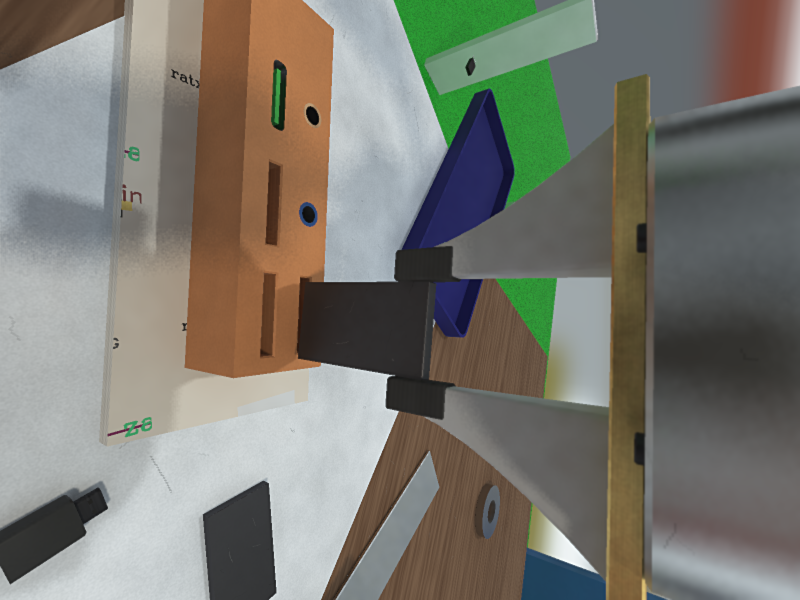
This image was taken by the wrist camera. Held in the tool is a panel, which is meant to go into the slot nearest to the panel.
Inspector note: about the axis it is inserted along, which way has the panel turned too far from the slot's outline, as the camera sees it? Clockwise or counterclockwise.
clockwise
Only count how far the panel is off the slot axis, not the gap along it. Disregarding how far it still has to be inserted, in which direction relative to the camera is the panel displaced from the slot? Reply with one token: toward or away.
toward
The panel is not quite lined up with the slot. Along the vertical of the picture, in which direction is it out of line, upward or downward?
Downward
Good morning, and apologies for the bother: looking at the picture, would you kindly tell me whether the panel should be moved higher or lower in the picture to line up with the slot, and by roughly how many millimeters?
Higher, by 2.0 mm
